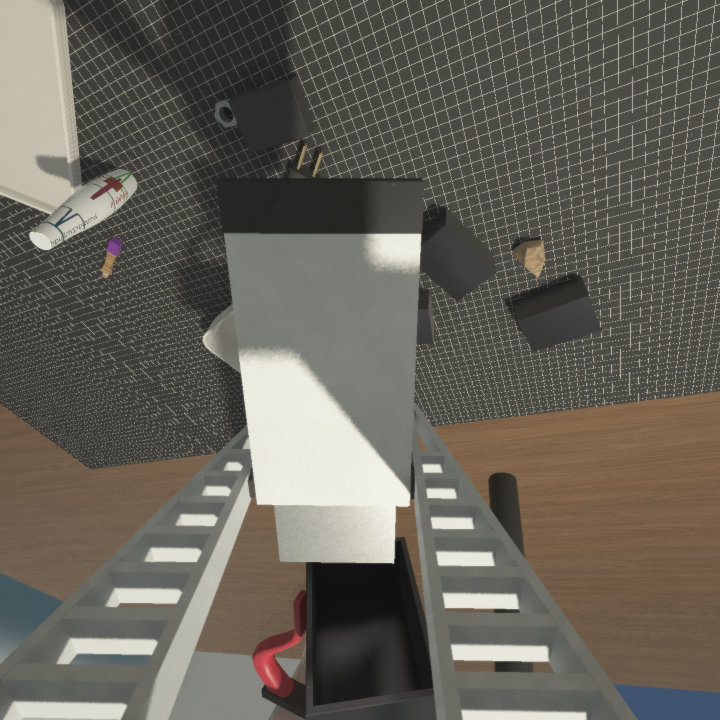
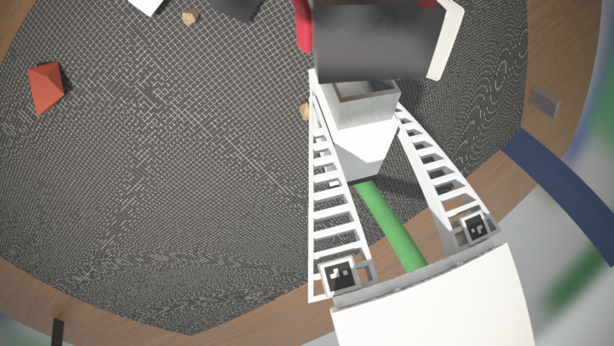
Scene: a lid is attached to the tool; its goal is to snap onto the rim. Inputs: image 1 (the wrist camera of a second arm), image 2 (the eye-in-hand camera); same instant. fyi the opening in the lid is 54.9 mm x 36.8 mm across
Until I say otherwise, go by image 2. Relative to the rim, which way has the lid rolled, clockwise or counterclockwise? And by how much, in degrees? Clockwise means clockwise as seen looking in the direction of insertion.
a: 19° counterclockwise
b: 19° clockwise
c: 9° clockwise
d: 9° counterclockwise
c
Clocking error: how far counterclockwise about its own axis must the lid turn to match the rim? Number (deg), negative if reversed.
9
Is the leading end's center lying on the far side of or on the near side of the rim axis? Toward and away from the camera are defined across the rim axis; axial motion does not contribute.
near side
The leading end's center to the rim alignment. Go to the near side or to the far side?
far side
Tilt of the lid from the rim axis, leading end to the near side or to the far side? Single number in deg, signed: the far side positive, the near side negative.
-3
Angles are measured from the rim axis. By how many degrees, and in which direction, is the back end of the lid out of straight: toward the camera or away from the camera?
3°, away from the camera
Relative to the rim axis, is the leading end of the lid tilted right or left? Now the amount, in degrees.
right, 1°
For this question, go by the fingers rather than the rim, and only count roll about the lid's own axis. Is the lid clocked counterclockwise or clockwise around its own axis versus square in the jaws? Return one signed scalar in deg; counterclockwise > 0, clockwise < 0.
-30
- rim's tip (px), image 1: (343, 503)
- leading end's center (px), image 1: (364, 608)
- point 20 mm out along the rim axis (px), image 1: (344, 545)
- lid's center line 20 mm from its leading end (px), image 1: (365, 644)
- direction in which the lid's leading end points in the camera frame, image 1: [0.00, -0.91, -0.42]
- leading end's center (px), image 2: (356, 38)
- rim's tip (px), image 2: (354, 64)
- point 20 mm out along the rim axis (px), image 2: (357, 36)
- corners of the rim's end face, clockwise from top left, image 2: (313, 43), (364, 36), (401, 92), (340, 103)
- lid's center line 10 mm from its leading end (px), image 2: (358, 19)
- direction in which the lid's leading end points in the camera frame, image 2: [0.07, 0.48, 0.87]
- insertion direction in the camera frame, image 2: [0.05, 0.43, 0.90]
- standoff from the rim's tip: 32 mm
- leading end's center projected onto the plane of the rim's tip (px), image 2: (351, 87)
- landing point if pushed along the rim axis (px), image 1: (364, 539)
